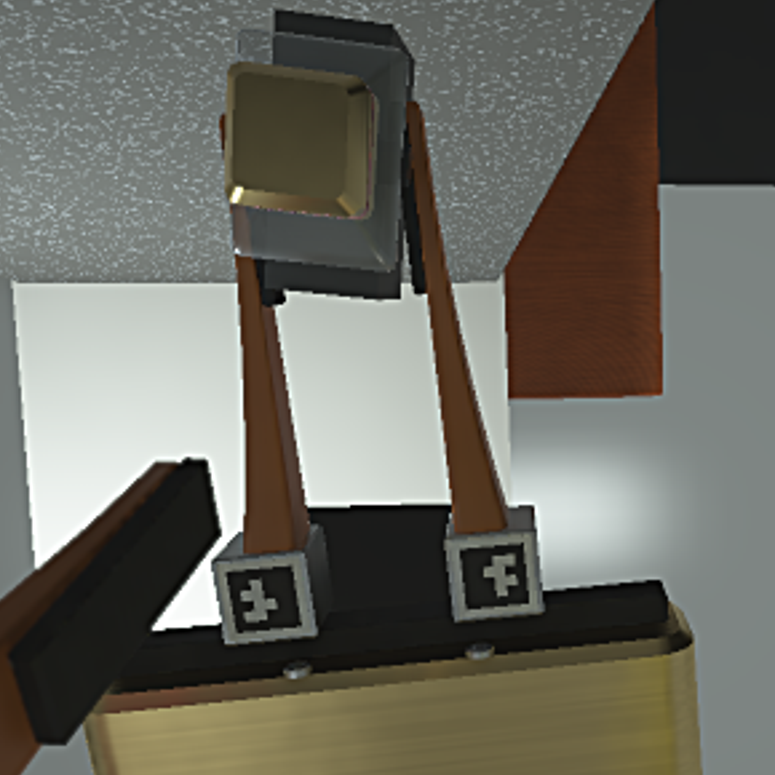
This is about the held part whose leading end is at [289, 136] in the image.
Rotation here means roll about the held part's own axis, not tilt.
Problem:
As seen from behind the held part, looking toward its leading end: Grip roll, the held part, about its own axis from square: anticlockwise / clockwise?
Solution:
Anticlockwise
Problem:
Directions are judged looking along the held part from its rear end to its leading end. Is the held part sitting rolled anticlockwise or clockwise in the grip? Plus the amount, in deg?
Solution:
11° anticlockwise
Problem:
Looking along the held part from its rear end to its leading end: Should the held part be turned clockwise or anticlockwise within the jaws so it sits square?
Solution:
Clockwise
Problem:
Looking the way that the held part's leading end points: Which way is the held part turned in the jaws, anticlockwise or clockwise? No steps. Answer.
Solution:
Anticlockwise
